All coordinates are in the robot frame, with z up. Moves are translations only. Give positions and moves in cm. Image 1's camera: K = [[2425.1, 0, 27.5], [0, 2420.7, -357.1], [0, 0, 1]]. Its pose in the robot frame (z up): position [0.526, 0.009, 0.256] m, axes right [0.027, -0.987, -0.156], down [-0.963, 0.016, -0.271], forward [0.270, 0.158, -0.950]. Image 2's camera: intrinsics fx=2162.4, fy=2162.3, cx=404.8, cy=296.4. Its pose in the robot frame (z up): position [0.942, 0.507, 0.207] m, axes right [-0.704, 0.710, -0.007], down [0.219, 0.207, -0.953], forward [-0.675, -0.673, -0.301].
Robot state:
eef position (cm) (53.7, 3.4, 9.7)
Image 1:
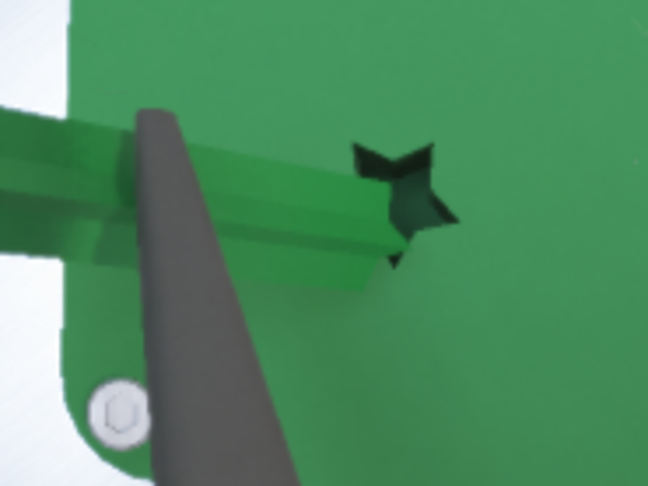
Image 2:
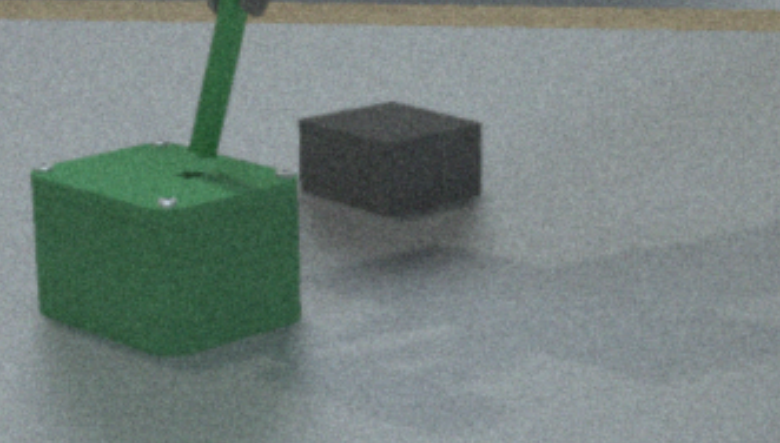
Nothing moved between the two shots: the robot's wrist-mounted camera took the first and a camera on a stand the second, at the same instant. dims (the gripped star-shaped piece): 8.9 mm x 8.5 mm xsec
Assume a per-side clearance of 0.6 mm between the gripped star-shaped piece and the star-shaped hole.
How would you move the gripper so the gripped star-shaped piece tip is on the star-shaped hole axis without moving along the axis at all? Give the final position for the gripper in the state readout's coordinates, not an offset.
(54.0, 3.2, 9.7)

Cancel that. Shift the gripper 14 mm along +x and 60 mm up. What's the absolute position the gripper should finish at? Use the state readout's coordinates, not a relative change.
(55.1, 3.4, 15.7)
